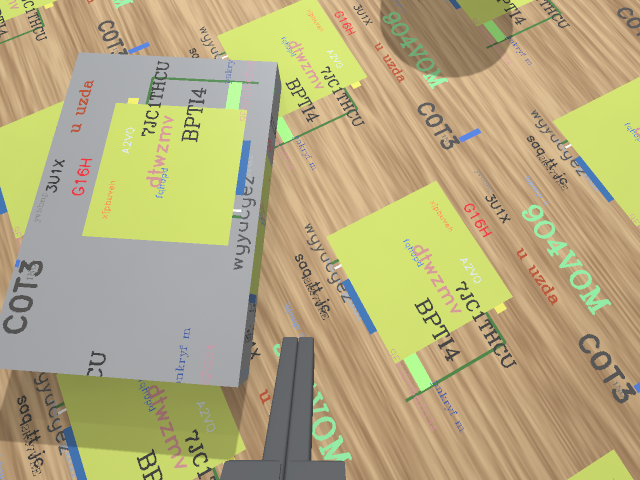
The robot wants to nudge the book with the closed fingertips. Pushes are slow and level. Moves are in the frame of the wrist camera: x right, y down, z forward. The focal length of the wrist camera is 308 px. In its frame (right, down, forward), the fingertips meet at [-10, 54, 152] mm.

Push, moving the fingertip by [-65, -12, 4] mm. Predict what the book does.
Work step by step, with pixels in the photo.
The push goes from [299, 348] to [171, 322].
In the photo, it goes mostly left.
The center of mass is at [157, 203]. Projected to the push's height, it's at [152, 200].
The push's line passes below the center of mass.
Pushing left, below the center of mass, turns it clockwise.
Answer: It slides, and turns clockwise by about 20° (seen from above).
